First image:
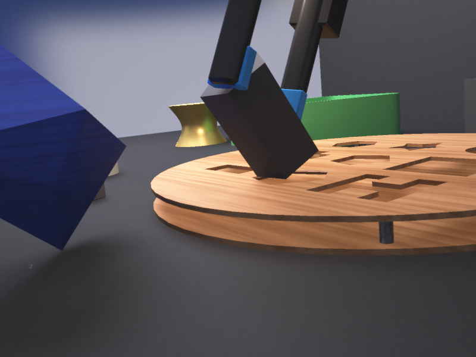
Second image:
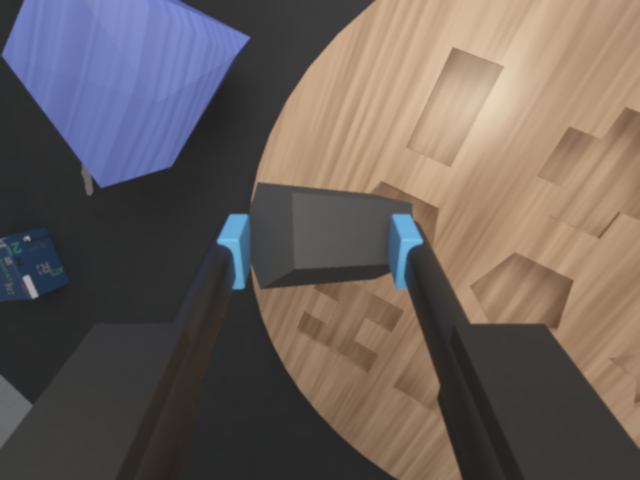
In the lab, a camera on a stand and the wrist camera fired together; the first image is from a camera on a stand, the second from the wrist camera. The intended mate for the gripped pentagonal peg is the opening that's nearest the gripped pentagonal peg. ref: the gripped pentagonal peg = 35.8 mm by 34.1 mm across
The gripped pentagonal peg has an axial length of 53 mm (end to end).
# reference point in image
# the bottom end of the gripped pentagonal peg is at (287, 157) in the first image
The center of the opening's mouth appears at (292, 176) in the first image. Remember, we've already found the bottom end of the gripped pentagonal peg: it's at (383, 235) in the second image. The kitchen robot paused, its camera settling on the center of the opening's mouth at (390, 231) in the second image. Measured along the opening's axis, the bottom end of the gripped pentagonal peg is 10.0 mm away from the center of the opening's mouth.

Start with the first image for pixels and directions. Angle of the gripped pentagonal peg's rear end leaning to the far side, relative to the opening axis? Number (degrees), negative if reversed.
-24
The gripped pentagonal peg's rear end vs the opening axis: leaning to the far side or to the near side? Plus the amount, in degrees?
24° to the near side
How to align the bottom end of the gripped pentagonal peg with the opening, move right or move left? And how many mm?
1.6 mm right
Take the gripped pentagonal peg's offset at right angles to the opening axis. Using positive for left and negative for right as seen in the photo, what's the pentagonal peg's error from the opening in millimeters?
+1.6 mm
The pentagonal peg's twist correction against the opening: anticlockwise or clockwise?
The twist correction is clockwise.
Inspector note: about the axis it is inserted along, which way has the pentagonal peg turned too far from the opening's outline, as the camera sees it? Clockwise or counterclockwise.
counterclockwise
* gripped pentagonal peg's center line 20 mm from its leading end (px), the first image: (268, 128)
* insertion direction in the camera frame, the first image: [0.09, 0.98, 0.17]
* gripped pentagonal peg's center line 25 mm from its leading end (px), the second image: (335, 234)
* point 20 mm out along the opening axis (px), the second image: (379, 247)
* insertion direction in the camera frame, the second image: [0.38, -0.32, 0.87]
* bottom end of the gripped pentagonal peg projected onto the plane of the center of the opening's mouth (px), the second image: (389, 228)
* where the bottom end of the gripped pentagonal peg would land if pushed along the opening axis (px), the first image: (288, 176)
